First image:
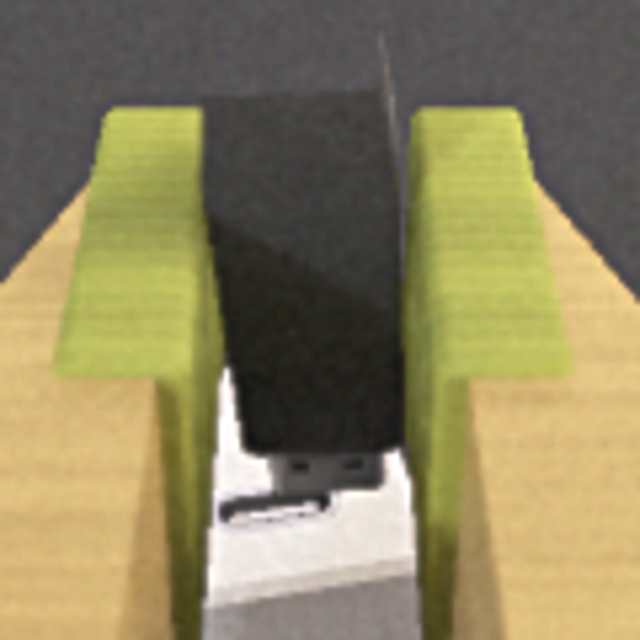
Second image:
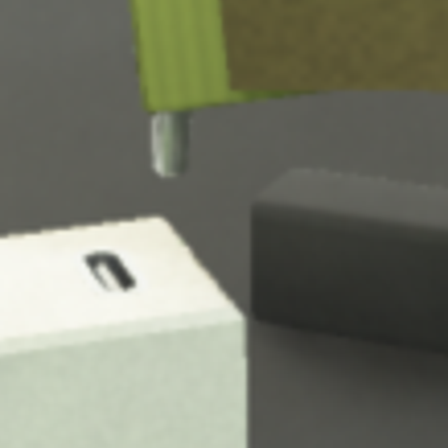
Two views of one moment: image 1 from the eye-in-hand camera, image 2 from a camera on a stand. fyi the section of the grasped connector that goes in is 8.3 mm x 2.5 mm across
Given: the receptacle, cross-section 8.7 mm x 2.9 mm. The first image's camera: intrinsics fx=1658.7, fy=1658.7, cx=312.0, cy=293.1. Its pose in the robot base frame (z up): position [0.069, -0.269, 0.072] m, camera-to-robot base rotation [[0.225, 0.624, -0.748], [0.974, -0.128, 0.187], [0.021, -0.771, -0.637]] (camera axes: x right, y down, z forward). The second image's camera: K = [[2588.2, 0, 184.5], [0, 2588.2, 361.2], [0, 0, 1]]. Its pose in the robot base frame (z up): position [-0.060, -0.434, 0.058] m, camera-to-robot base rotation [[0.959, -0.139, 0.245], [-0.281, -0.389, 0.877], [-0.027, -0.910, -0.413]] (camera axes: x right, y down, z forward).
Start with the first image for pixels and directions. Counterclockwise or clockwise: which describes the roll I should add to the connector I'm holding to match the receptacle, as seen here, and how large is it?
Counterclockwise, 13°.
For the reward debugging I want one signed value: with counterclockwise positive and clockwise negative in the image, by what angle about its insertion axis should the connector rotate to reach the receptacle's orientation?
13°
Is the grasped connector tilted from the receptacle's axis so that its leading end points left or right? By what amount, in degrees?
5° right
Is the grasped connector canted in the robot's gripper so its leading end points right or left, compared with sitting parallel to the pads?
right
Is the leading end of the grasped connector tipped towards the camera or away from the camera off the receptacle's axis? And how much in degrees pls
8° away
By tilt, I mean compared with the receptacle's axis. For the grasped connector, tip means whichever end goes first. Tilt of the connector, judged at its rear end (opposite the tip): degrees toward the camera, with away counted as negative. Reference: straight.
8°
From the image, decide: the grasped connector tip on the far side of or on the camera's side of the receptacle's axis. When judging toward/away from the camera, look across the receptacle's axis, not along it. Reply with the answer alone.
camera's side
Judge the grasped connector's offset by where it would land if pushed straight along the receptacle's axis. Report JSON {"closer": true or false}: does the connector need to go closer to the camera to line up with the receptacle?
{"closer": false}
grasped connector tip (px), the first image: (328, 480)
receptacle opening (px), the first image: (274, 506)
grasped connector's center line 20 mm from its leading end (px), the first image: (311, 284)
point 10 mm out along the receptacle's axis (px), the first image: (275, 409)
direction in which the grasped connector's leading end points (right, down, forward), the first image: [0.06, 0.68, 0.73]
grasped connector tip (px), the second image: (168, 155)
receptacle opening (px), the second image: (109, 271)
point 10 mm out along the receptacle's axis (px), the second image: (104, 152)
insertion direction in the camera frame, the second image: [0.03, 0.91, 0.41]
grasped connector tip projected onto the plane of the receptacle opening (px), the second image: (171, 250)
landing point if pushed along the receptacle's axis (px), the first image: (325, 557)
